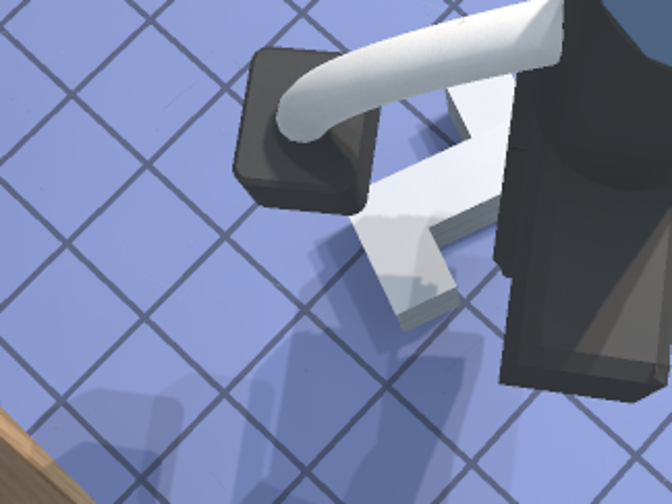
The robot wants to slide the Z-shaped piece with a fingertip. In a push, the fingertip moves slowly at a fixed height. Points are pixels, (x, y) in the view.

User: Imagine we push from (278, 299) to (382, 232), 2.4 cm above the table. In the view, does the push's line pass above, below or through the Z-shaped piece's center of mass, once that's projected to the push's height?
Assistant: Through it

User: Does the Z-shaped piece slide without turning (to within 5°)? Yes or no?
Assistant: Yes
